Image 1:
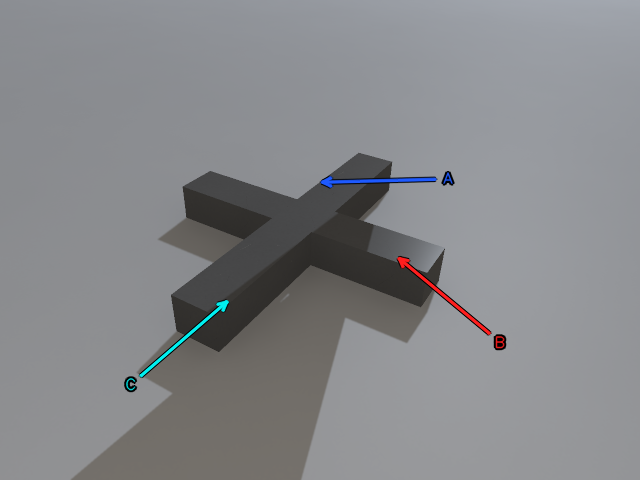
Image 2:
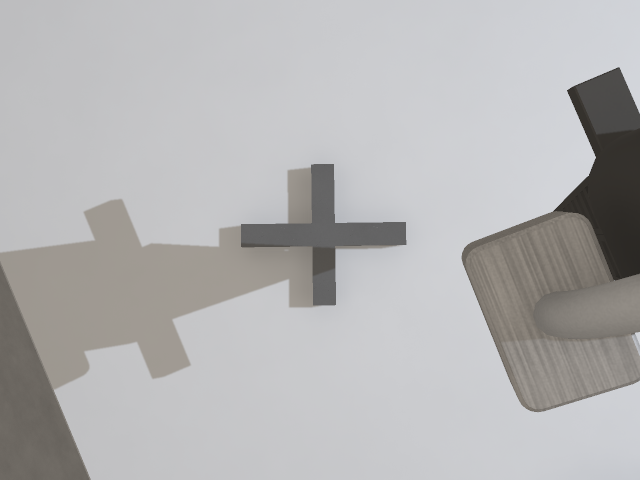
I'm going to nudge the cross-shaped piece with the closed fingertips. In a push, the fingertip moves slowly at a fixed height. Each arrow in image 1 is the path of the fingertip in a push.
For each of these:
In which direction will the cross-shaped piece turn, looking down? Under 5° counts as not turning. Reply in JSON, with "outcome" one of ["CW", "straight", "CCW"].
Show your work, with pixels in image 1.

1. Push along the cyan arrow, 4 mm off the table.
Center of mass: (303, 231)
Path: (141, 375) to (226, 302)
Looking along the push, its line passes 1 mm left of the center of mass.
That leaves almost no lever to turn it.
Answer: {"outcome": "straight"}
